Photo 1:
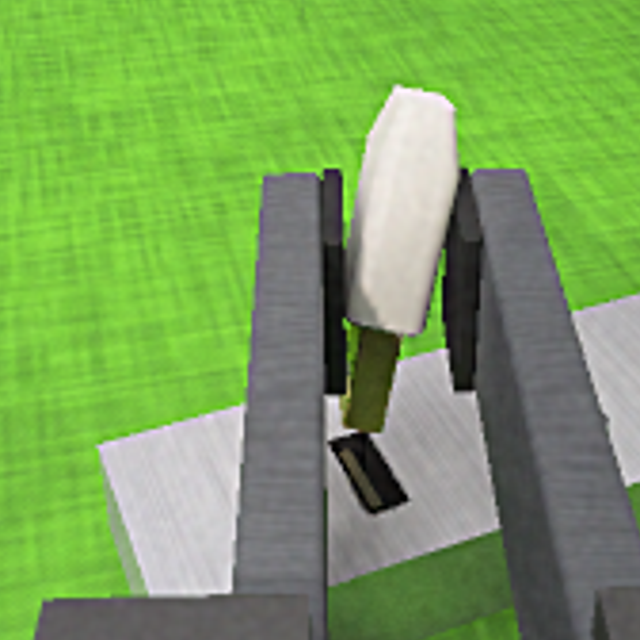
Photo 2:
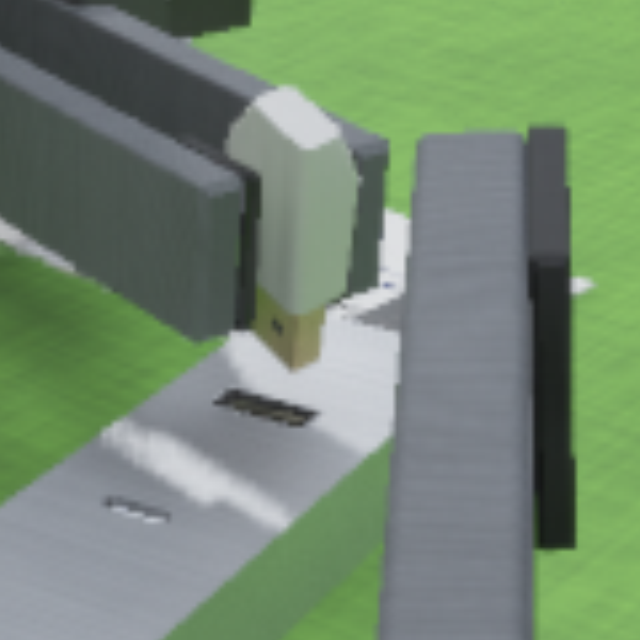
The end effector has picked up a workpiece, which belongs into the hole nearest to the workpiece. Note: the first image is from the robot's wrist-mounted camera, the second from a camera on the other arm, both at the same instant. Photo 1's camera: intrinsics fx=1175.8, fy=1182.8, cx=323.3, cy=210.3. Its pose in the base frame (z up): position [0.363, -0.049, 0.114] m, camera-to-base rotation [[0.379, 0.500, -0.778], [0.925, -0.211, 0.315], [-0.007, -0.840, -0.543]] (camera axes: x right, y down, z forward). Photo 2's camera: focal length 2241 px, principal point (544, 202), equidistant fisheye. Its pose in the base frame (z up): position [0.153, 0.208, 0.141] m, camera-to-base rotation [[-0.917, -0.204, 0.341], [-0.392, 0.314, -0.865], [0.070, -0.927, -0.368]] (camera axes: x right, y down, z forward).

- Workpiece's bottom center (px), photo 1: (358, 408)
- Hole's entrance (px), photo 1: (367, 470)
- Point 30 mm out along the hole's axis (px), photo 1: (371, 259)
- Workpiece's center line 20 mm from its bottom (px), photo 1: (393, 239)
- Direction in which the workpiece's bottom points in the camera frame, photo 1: [-0.19, 0.95, 0.24]
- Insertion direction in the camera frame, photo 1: [0.01, 0.84, 0.54]
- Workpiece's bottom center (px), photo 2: (276, 337)
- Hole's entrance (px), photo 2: (265, 408)
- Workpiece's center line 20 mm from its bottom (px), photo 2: (287, 219)
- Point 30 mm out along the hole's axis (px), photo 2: (271, 181)
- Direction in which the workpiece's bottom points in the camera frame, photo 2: [-0.15, 0.72, 0.67]
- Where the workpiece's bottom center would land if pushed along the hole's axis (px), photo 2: (274, 406)
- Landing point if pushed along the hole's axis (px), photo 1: (357, 469)

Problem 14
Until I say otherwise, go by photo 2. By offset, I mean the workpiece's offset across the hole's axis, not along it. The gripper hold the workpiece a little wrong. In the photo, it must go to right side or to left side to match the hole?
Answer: Left side

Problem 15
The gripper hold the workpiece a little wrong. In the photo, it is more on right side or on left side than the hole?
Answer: Right side

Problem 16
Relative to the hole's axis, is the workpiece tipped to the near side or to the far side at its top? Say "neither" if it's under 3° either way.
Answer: Near side

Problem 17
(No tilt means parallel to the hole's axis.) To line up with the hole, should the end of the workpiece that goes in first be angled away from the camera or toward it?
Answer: toward

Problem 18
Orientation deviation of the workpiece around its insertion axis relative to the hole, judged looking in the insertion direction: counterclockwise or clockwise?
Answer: clockwise

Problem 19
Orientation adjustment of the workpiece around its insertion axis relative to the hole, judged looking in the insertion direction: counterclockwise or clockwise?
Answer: counterclockwise

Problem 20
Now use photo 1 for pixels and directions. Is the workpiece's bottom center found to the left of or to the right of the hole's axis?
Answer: Left

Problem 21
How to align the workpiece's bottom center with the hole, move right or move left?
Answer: Right
